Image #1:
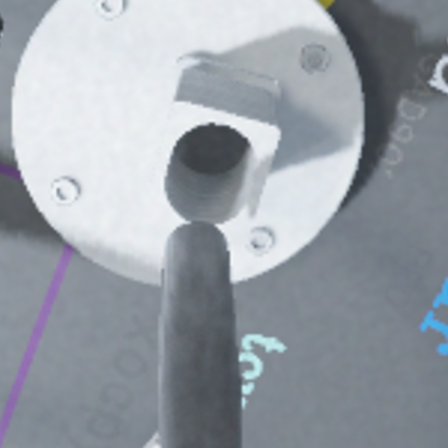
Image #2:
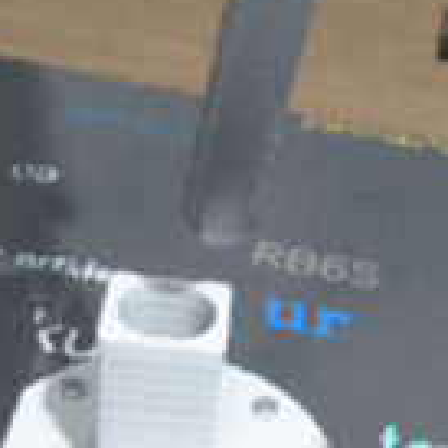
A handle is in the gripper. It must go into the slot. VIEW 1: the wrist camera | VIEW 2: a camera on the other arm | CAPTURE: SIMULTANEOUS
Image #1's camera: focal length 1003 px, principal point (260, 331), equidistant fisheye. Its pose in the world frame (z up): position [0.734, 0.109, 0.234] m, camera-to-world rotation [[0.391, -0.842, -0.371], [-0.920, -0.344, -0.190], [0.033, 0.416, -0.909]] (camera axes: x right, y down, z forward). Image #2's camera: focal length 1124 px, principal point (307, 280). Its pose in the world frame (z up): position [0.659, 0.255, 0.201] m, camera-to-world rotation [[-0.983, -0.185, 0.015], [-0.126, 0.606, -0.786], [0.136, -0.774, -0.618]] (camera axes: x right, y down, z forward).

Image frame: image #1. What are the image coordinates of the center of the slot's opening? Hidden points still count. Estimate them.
(210, 175)
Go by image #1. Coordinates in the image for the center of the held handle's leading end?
(194, 248)
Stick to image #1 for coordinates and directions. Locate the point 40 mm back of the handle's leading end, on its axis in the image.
(199, 388)
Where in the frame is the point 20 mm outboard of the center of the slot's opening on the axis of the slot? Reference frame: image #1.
(208, 208)
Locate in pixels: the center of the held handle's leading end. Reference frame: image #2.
(214, 235)
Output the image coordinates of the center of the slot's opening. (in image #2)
(166, 311)
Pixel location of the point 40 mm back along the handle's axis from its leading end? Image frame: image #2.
(263, 31)
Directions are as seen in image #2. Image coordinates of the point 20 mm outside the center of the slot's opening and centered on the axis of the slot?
(173, 226)
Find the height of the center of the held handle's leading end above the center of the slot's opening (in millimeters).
19.3 mm
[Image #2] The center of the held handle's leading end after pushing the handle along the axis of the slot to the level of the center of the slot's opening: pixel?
(205, 316)
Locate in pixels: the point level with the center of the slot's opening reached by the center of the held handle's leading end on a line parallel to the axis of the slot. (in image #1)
(198, 212)
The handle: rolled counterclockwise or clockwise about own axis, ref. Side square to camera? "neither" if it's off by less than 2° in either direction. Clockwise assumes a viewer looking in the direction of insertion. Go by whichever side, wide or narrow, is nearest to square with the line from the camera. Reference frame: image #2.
counterclockwise
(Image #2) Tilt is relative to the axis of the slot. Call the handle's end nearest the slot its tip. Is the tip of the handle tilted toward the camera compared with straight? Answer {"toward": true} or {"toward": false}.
{"toward": true}
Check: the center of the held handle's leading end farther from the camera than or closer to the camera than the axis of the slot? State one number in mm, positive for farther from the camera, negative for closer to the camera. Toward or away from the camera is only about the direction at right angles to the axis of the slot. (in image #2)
-0.6
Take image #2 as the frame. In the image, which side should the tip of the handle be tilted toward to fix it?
Right
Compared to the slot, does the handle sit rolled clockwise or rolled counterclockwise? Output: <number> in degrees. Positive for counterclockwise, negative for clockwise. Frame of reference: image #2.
6.8
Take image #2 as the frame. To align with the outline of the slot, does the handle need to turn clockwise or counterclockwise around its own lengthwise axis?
clockwise
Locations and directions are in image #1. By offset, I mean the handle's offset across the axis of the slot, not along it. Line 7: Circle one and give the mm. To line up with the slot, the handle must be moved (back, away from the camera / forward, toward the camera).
Forward, toward the camera, 7.2 mm
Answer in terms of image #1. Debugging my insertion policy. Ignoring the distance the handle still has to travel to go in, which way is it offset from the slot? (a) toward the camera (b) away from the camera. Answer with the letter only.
b
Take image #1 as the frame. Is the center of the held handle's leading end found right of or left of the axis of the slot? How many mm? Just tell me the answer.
left, 1.8 mm
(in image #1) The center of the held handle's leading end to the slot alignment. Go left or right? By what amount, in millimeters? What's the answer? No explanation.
right, 1.8 mm
